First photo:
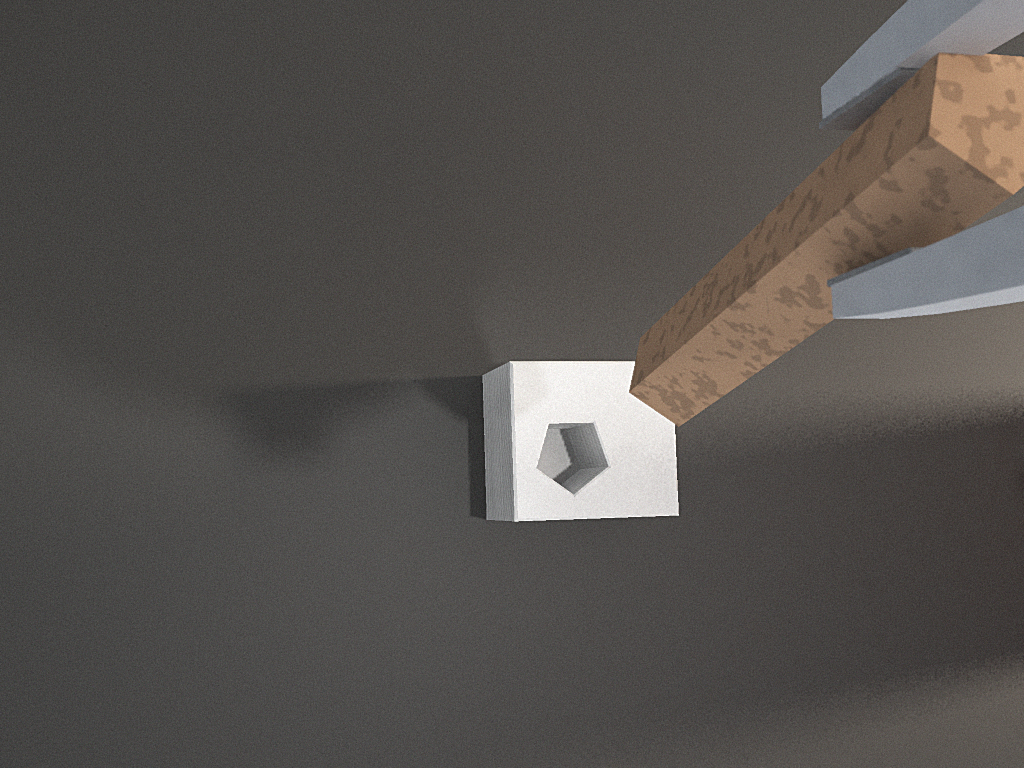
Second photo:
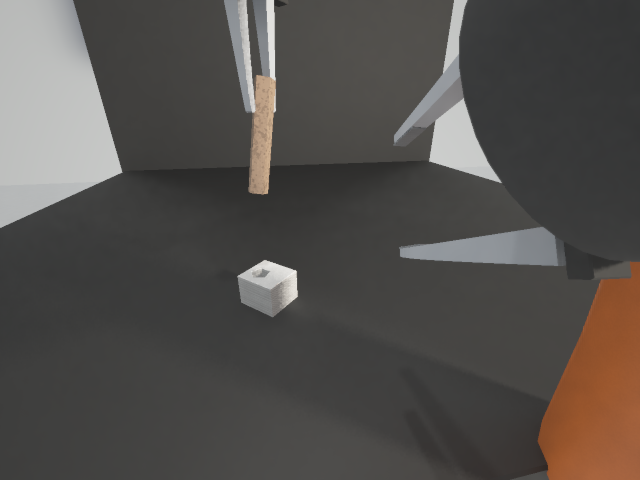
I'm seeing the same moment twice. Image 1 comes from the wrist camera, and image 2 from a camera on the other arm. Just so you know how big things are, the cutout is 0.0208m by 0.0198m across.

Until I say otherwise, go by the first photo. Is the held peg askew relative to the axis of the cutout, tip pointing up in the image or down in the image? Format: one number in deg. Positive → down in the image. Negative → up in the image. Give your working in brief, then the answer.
Tip at (673, 377)
50 mm back along its center line: (785, 286)
If it were straight, that would be at (787, 345)
The difference has a component of 58.2 px up in the image
At about 6.1 px/mm, that's 58.2 / 6.1 = 9.5 mm
Its back end leans asin(9.5 / 50) = 11° that way, so its tip points down in the image
Answer: 11
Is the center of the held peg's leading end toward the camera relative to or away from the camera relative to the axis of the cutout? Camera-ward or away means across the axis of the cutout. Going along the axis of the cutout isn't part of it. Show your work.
The first photo: tip at (673, 377), cutout at (572, 454)
The second photo: tip at (257, 192), cutout at (260, 272)
Let g be the gap along the axis, d the offset away from the first photo's camera, and s the offset downward in the first photo
s ≈ -13.0 mm
In the first photo it looks 22.5 mm out along the axis: 0.29 g + 0.95 d + 0.07 s = 22.5
In the second photo it looks 81.6 mm out along the axis: 0.86 g - 0.3 d - 0.41 s = 81.6
Solving: g = 87.9 mm, d = -2.2 mm
Answer: toward
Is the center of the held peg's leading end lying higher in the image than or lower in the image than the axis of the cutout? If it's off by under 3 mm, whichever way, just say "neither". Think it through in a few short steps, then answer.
Tip at (673, 377), cutout at (572, 454)
Gap along the axis ≈ 87.6 mm
Pushed straight in, it lands at (555, 410)
Its miss has a component of 47.1 px up in the image
Scale that way ≈ 3.63 px/mm
Offset = 47.1 / 3.63 = 13.0 mm
Answer: higher
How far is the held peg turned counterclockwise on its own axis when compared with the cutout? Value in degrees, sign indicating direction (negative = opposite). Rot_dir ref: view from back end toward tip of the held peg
0
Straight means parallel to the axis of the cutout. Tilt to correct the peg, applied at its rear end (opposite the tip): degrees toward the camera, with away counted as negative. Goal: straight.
3°
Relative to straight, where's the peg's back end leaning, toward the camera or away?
It's leaning away from the camera.
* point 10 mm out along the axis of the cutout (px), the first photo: (583, 453)
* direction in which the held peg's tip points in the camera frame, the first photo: [-0.24, 0.29, 0.93]
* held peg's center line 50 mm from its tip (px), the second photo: (260, 141)
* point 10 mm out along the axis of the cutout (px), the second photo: (259, 265)
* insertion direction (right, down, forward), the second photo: [0.00, 0.91, 0.42]
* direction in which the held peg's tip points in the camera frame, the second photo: [-0.12, 0.96, 0.26]
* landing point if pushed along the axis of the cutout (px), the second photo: (264, 267)
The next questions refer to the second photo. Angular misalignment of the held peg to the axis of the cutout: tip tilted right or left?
left
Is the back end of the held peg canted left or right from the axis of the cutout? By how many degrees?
right, 9 degrees
